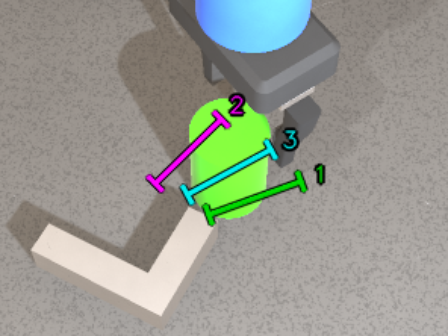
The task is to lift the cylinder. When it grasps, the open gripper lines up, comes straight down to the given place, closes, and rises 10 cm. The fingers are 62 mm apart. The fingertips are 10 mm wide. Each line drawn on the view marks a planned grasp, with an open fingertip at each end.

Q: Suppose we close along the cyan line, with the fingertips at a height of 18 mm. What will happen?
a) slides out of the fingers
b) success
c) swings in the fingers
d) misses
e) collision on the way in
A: b
